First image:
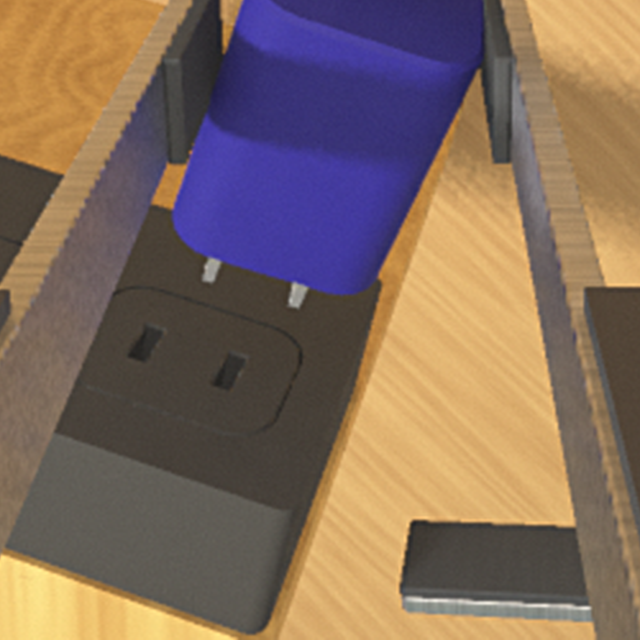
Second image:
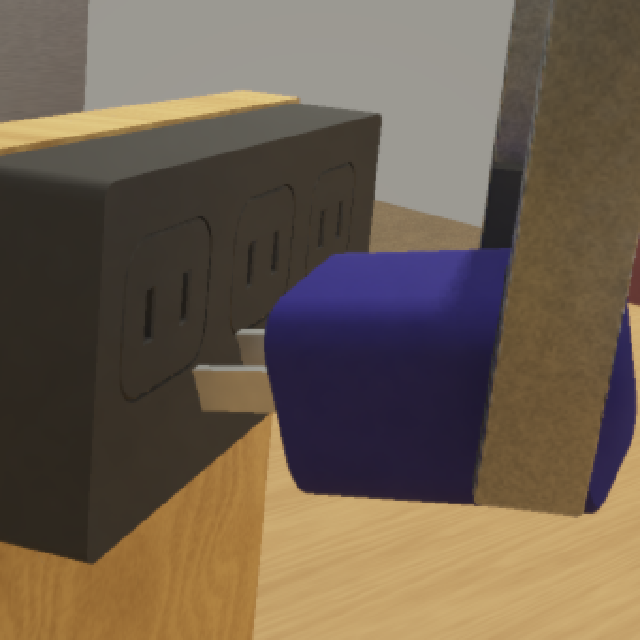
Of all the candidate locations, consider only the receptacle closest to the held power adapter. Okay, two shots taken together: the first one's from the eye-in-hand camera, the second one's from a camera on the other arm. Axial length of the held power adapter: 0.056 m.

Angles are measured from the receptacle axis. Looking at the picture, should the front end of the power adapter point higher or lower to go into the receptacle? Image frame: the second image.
higher

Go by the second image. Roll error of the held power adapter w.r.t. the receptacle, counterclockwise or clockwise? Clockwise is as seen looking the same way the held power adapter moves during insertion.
Counterclockwise

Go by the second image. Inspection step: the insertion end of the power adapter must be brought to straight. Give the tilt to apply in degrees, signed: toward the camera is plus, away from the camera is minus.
12°

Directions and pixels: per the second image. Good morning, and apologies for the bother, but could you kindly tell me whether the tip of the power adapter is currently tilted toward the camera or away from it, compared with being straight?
Away

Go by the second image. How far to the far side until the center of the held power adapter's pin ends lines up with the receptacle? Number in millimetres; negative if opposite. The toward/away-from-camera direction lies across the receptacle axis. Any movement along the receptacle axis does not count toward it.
3.5

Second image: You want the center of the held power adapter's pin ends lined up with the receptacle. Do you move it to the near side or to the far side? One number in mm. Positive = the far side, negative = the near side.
3.5
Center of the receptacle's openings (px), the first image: (187, 355)
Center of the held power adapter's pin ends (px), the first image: (254, 279)
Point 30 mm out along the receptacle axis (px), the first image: (226, 174)
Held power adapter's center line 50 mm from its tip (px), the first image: (361, 13)
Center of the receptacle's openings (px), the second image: (168, 306)
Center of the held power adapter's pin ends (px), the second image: (220, 369)
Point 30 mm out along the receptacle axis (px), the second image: (359, 340)
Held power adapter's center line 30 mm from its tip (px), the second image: (411, 372)
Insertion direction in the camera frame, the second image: [-0.95, -0.16, 0.28]
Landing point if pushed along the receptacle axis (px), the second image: (149, 355)
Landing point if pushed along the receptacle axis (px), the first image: (239, 342)

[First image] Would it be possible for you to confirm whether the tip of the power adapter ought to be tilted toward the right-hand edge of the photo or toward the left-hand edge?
It ought to be tilted toward the right-hand edge.

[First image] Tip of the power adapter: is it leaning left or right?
Left.

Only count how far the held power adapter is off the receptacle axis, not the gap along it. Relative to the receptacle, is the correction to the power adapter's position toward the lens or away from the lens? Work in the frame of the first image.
Toward the lens

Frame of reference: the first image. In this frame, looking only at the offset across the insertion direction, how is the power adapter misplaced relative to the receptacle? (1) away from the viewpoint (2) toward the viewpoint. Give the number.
1
